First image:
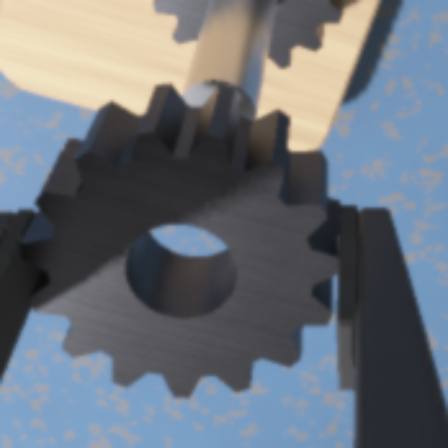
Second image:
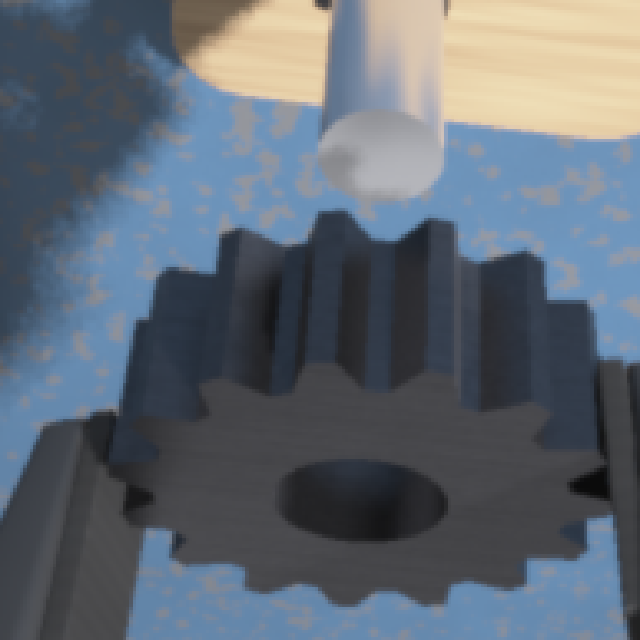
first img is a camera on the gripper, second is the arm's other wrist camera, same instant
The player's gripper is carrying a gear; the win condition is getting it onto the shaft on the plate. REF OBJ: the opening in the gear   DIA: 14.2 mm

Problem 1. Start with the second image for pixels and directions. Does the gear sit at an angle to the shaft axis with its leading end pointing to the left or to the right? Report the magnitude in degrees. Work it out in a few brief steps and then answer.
Leading end at [367, 358]
10 mm back along its center line: [362, 460]
If it were straight, that would be at [363, 454]
The difference has a component of 0.6 px to the left
At about 12.2 px/mm, that's 0.6 / 12.2 = 0.0 mm
Its rear end leans asin(0.0 / 10) = 0° that way
Final answer: 0°
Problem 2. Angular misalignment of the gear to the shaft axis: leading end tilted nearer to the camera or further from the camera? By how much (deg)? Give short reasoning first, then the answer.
If it were straight, the gear would be seen about 51° from end-on
It's seen about 56° from end-on
Its rear end leans 56 - 51 = 5° further from the camera, so its leading end points nearer to the camera
Final answer: nearer, 5°
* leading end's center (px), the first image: [195, 213]
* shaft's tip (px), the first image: [216, 114]
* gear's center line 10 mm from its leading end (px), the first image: [185, 254]
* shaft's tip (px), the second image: [380, 157]
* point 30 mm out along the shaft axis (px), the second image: [370, 395]
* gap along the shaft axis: 26.0 mm
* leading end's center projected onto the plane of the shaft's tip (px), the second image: [377, 157]
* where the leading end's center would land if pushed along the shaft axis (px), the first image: [219, 114]
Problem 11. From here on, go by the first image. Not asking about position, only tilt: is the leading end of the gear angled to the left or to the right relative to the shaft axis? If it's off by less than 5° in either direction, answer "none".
none
